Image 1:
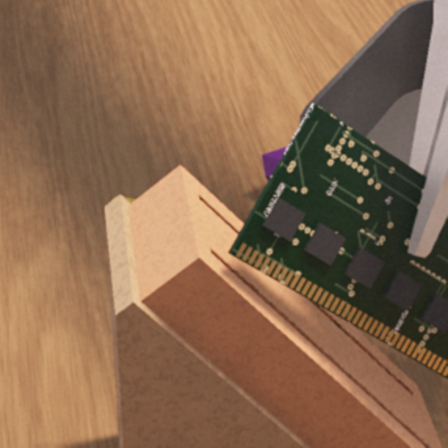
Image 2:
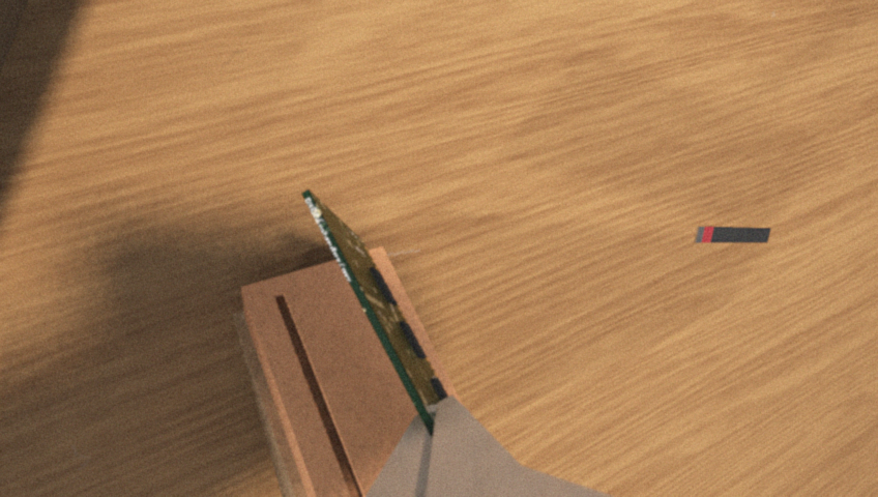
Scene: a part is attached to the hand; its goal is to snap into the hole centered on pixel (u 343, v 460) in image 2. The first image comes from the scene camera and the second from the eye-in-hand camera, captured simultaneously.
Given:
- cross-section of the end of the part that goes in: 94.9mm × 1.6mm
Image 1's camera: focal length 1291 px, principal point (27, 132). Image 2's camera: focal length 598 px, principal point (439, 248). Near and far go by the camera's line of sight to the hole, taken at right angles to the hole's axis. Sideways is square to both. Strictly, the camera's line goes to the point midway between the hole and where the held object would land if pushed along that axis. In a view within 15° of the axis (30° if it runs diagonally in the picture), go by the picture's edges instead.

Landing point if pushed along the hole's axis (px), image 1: (327, 358)

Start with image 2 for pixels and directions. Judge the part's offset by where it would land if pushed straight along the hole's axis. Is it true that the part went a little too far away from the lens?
Yes
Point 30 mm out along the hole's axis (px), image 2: (355, 418)

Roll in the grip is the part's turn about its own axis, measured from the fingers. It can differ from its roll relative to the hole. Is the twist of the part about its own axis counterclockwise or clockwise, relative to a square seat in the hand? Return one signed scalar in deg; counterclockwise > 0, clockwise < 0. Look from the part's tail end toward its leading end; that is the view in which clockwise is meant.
1
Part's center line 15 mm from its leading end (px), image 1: (395, 281)

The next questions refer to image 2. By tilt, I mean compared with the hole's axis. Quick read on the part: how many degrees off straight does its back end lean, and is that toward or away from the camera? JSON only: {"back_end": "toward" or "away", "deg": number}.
{"back_end": "toward", "deg": 28}
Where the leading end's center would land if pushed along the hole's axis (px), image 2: (441, 424)
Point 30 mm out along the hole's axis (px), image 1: (400, 237)

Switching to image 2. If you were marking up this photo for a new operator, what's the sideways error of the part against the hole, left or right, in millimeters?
Right, 18 mm

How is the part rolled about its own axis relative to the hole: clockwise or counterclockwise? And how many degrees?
Counterclockwise, 4°

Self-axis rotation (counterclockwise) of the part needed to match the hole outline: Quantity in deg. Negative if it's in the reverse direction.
-4
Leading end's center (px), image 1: (366, 332)
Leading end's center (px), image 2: (451, 408)
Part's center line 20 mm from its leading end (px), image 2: (441, 411)
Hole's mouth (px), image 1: (311, 300)
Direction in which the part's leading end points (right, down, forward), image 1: [-0.50, 0.87, -0.01]

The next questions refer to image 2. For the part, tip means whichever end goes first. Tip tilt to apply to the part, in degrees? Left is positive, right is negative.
+8°

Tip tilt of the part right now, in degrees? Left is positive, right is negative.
-8°
